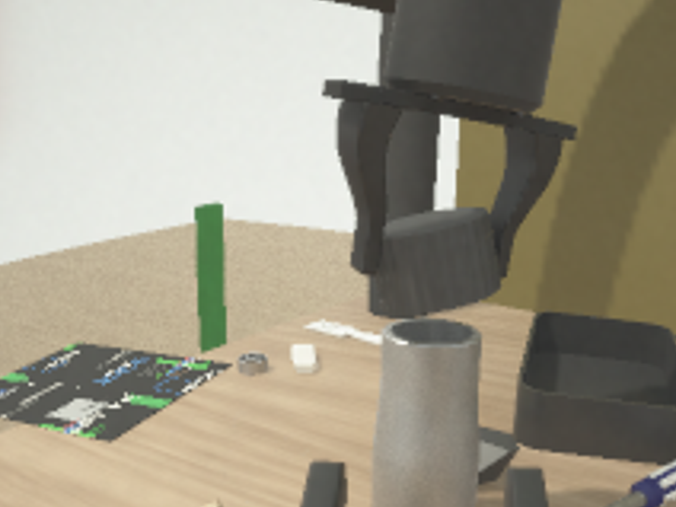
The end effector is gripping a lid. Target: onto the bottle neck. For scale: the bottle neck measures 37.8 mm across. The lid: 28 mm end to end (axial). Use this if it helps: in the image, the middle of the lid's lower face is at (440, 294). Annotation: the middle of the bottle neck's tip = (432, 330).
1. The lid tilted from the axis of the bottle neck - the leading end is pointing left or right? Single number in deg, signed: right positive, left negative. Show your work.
Leading end at (440, 294)
20 mm back along its center line: (430, 242)
If it were straight, that would be at (443, 241)
The difference has a component of 13.3 px left
At about 2.77 px/mm, that's 13.3 / 2.77 = 4.8 mm
Its tail end leans asin(4.8 / 20) = 14° that way, so its leading end points right
Answer: 14
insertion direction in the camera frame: [-0.05, 0.92, 0.39]
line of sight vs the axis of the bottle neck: 74°
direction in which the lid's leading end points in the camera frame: [0.19, 0.89, 0.41]
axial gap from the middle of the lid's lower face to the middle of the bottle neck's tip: 14.0 mm
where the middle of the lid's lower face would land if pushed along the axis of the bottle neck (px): (438, 331)
